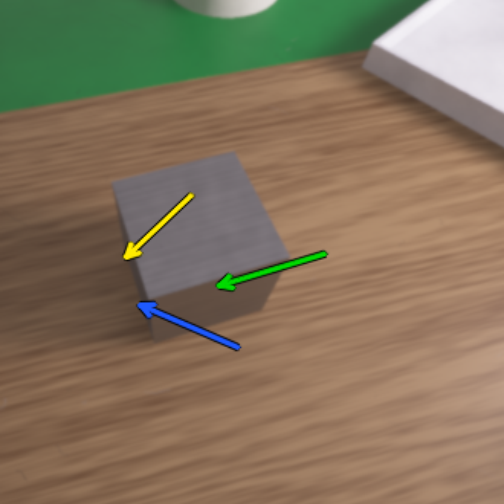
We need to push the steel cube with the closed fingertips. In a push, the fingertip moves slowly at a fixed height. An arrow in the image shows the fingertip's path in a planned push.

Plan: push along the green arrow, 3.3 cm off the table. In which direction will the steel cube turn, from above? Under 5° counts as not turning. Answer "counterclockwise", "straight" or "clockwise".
clockwise

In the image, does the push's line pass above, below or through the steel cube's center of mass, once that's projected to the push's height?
Below it

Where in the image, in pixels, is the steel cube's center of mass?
(192, 251)

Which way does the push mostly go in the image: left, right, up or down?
left

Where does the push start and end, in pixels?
From (324, 254) to (219, 285)
